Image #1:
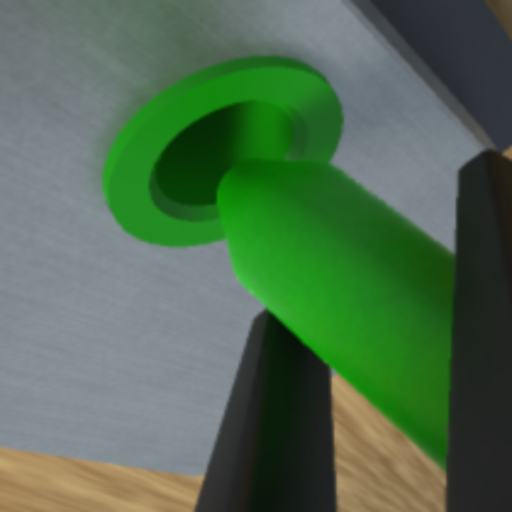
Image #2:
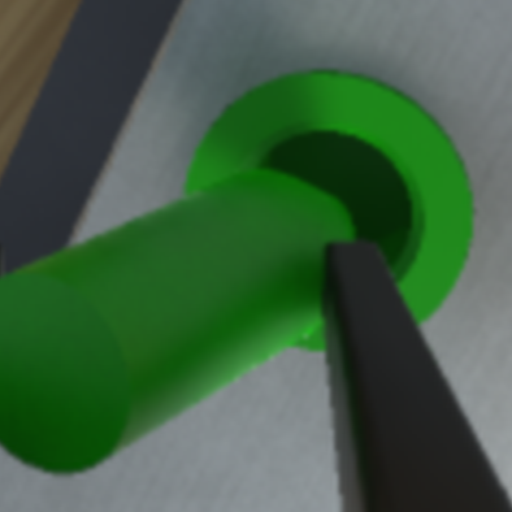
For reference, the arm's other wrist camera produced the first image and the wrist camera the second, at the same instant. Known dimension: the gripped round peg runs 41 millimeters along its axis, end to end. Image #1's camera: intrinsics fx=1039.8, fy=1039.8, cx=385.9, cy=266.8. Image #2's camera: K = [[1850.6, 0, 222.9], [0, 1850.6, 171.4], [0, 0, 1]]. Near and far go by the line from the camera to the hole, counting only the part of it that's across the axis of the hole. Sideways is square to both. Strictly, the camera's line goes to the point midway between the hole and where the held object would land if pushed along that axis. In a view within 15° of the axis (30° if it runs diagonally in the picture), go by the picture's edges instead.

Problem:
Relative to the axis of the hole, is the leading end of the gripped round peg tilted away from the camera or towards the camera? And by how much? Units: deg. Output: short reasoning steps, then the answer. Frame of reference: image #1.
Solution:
If it were straight, the gripped round peg would be seen about 56° from end-on
It's seen about 45° from end-on
Its back end leans 56 - 45 = 11° towards the camera, so its leading end points away from the camera
Answer: Away, 11°

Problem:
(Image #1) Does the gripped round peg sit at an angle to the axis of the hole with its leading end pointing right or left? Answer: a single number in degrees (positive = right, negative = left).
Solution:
-15

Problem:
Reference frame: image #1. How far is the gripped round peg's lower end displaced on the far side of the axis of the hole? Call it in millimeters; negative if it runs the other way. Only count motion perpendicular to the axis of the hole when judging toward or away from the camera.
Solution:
0.0
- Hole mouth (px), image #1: [230, 163]
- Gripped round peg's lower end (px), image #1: [244, 188]
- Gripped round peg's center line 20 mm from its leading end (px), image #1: [367, 290]
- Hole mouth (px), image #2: [325, 216]
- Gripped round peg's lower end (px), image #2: [319, 228]
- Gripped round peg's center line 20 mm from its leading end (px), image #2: [198, 292]
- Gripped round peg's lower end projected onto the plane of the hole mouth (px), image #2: [325, 216]
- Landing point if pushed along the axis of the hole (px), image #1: [230, 163]

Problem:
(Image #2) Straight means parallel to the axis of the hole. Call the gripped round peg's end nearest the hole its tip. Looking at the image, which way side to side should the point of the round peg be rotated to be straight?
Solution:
Left

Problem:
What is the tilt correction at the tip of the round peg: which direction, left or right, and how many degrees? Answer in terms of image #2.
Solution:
Left, 18°

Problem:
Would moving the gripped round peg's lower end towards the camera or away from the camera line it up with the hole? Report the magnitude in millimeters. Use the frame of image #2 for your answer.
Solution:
0.0 mm
